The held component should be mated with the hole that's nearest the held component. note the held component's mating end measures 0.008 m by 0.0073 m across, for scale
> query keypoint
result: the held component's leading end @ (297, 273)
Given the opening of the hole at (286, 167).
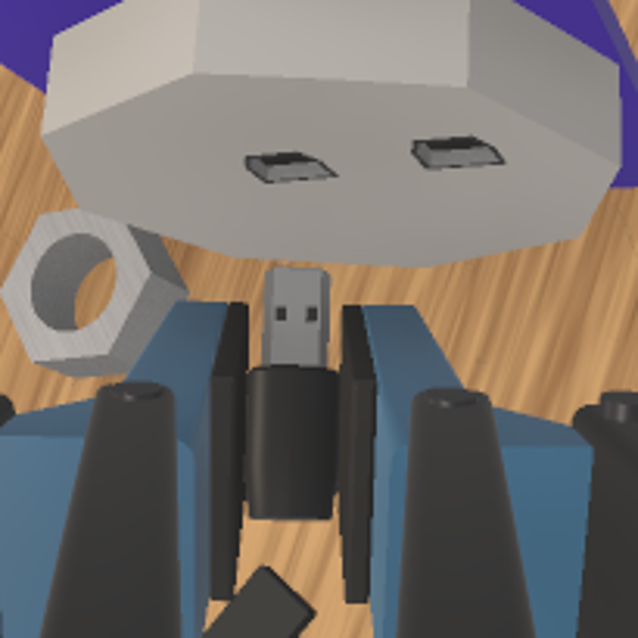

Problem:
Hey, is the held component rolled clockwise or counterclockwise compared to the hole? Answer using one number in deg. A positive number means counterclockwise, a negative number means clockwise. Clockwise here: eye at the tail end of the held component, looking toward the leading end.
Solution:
-24

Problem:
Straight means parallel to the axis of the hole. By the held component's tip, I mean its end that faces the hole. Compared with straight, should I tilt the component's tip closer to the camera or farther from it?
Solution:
Farther from the camera.

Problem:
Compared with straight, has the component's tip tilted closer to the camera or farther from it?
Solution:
Closer to the camera.

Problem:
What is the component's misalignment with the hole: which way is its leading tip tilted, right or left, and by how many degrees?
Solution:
Left, 2 degrees

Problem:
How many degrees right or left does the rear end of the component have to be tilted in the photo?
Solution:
2° left.
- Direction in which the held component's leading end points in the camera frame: [0.03, -0.99, 0.13]
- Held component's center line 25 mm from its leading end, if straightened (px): (284, 479)
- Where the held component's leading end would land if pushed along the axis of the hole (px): (304, 170)
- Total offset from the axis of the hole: 2 mm
